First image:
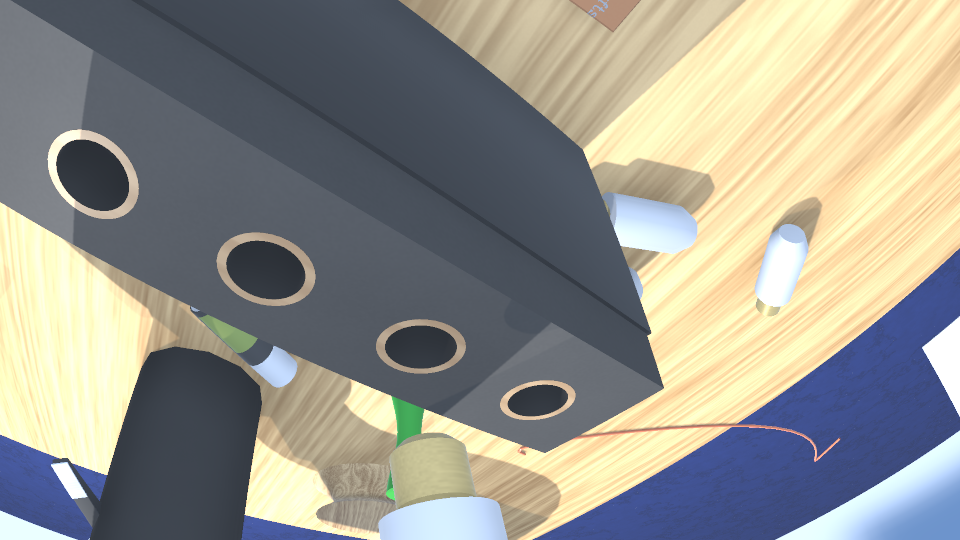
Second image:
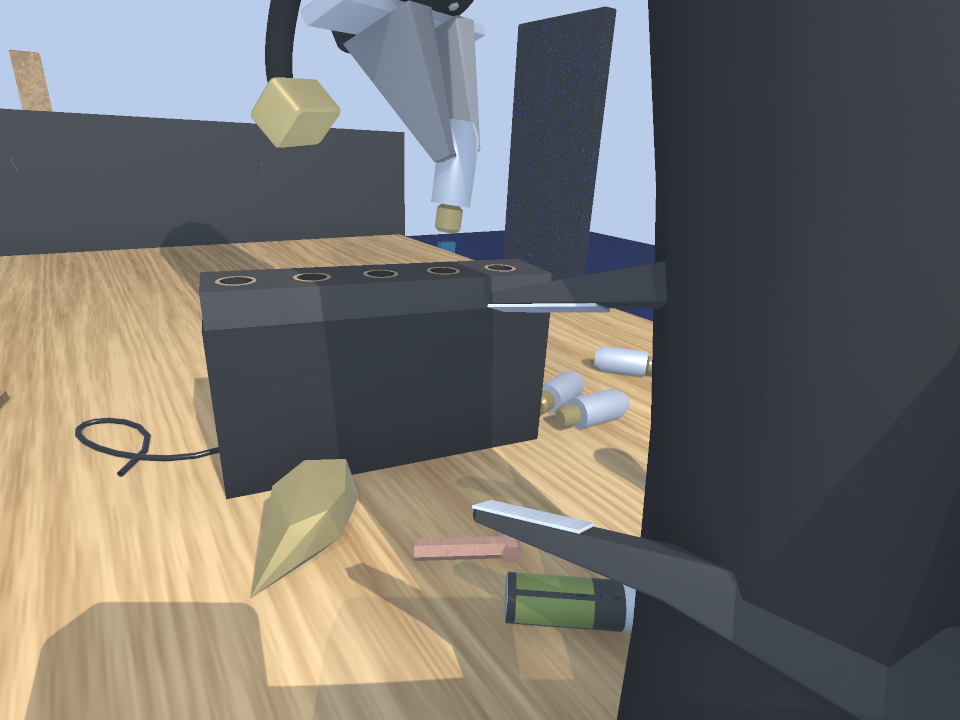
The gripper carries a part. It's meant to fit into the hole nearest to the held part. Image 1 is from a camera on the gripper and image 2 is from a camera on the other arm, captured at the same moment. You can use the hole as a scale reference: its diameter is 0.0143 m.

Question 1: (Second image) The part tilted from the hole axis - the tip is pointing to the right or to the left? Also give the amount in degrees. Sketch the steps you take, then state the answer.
Tip at (447, 232)
50 mm back along its center line: (460, 131)
If it were straight, that would be at (449, 129)
The difference has a component of 10.5 px to the right
At about 2.01 px/mm, that's 10.5 / 2.01 = 5.2 mm
Its rear end leans asin(5.2 / 50) = 6° that way, so its tip points to the left
=> left, 6 degrees
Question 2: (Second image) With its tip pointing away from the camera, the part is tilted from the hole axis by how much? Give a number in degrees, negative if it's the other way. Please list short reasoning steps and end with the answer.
If it were straight, the part would be seen about 81° from end-on
It's seen about 87° from end-on
Its rear end leans 87 - 81 = 6° further from the camera, so its tip points nearer to the camera
=> -6
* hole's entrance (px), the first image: (420, 348)
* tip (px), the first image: (426, 444)
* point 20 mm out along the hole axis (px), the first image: (421, 438)
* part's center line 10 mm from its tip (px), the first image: (435, 496)
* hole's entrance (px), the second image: (443, 270)
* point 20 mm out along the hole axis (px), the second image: (444, 233)
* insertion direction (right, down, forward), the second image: [-0.05, 0.93, 0.37]
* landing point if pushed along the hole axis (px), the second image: (446, 270)
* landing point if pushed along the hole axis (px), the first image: (424, 352)
